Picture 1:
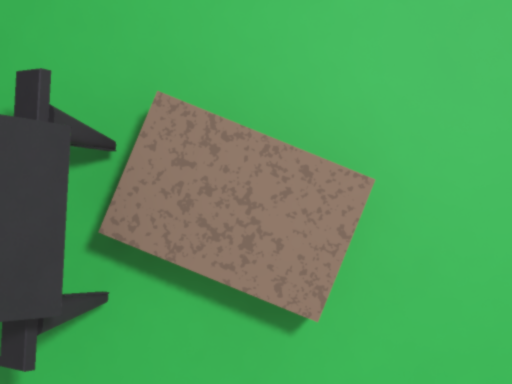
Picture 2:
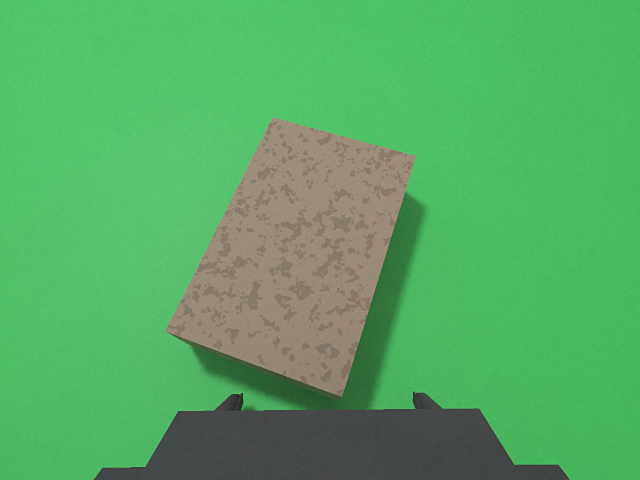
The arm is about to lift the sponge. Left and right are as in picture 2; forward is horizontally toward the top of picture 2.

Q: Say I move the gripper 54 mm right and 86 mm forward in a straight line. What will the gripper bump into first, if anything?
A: The sponge
